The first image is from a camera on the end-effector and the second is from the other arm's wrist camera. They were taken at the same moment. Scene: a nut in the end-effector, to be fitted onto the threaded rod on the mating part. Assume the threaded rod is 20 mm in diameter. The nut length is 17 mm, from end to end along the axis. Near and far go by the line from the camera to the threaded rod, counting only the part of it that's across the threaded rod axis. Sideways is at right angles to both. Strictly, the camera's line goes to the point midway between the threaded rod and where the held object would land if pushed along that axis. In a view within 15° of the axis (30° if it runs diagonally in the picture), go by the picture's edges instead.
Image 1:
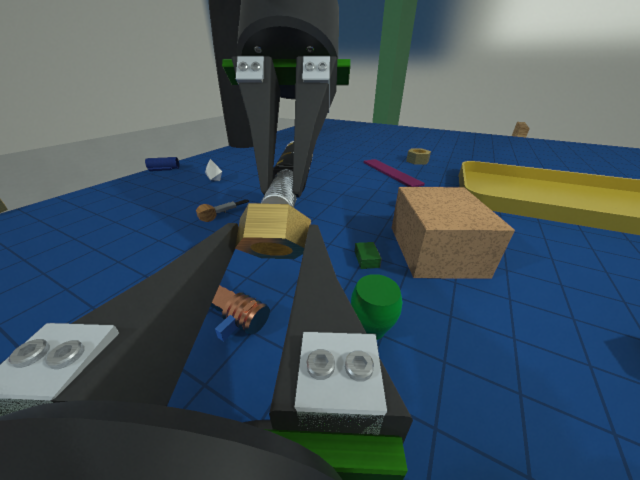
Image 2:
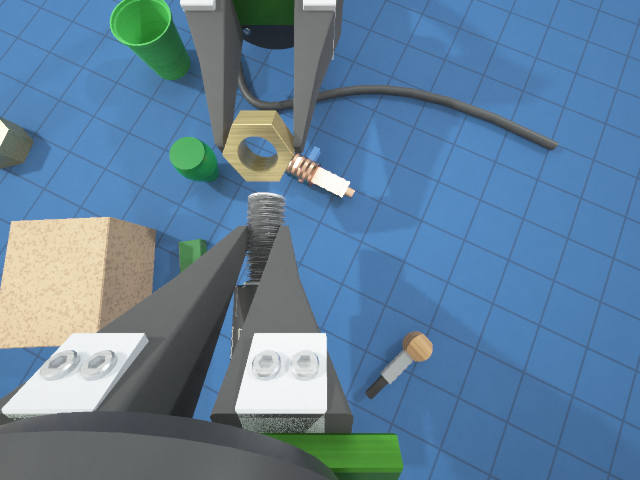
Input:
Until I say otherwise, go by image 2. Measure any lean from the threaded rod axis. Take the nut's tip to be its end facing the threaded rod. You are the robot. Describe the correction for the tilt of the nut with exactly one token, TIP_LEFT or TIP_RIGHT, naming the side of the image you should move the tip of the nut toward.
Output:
TIP_RIGHT
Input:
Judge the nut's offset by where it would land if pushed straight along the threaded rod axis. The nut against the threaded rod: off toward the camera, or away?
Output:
toward the camera
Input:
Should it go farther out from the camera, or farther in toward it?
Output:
Farther out from the camera, 5 mm.
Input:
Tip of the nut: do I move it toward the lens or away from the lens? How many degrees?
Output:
Away from the lens, 34°
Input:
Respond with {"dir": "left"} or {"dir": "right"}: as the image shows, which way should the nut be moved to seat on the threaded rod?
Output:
{"dir": "right"}
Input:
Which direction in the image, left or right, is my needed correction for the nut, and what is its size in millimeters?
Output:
Right, 6 mm
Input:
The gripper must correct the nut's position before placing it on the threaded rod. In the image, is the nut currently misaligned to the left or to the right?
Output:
To the left
